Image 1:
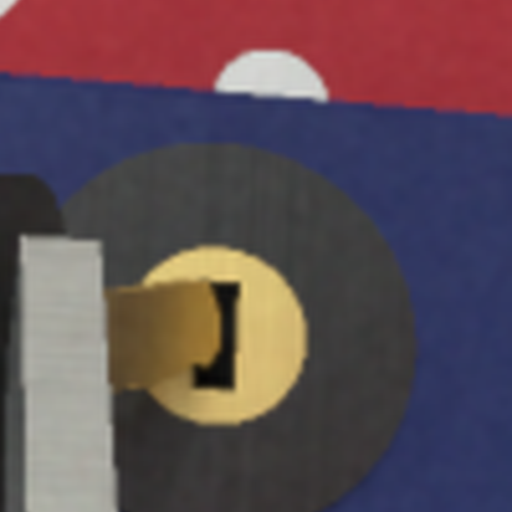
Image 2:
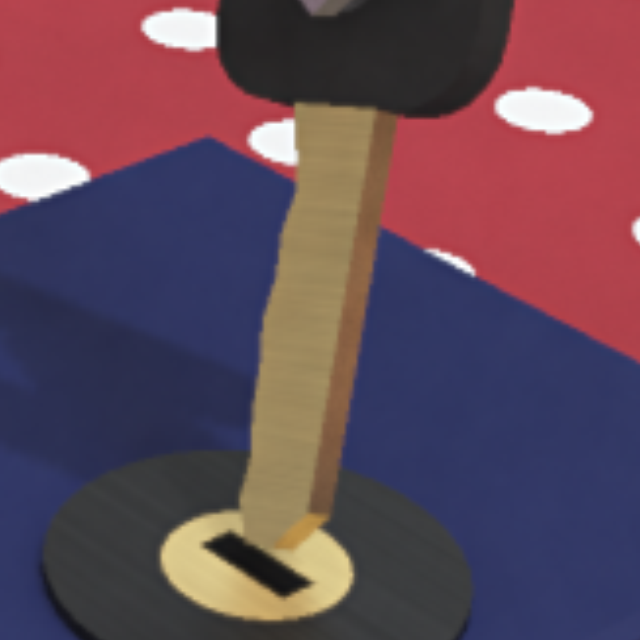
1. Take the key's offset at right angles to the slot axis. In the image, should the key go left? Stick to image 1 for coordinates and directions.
No

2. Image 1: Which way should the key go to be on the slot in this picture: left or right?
right

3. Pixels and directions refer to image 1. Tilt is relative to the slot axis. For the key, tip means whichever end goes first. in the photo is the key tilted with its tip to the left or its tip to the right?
right

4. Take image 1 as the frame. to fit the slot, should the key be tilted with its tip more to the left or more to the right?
left

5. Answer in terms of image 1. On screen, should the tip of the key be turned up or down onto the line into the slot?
down

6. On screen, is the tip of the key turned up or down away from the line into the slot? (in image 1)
up
